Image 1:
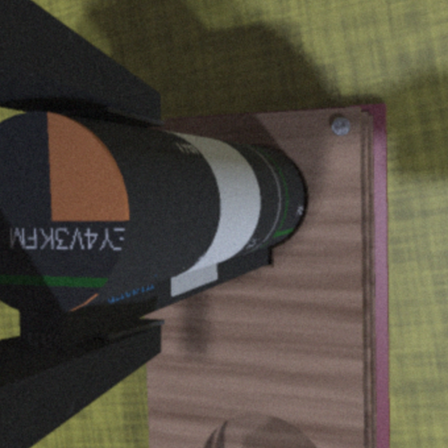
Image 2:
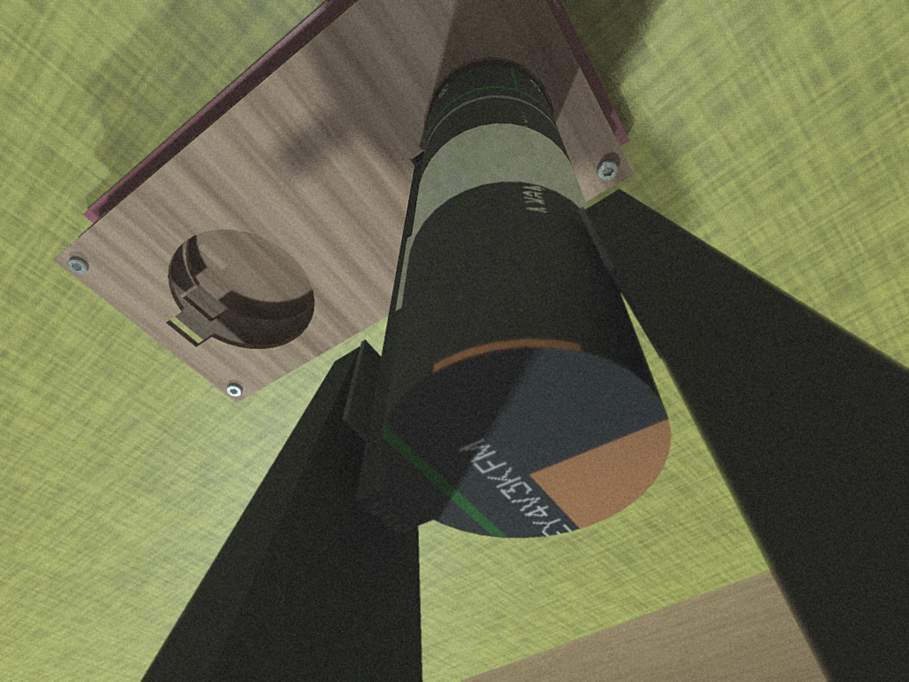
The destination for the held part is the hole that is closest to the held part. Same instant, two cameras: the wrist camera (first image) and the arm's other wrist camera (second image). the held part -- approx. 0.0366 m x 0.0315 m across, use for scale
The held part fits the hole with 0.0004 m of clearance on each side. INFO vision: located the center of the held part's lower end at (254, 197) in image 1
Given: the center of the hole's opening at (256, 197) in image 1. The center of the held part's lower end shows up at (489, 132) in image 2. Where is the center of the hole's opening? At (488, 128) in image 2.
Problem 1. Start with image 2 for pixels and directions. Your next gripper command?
It's lined up and straight, so slide it straight in.
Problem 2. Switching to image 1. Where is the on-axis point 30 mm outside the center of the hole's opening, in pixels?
(221, 200)
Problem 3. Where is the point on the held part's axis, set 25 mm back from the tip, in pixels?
(225, 199)
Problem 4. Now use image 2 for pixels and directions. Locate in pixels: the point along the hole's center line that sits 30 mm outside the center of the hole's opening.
(493, 174)
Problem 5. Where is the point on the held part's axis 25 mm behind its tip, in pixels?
(493, 170)
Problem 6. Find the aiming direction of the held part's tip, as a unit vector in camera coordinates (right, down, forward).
[0.01, -0.62, 0.78]
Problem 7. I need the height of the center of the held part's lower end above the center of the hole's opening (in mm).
2.8
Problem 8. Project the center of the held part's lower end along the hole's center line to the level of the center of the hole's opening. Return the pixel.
(489, 128)
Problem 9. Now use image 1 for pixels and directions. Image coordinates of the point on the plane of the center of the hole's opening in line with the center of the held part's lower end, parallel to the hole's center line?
(257, 197)
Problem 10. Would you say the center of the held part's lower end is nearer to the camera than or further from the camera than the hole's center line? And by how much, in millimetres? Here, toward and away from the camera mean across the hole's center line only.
0.2 mm nearer
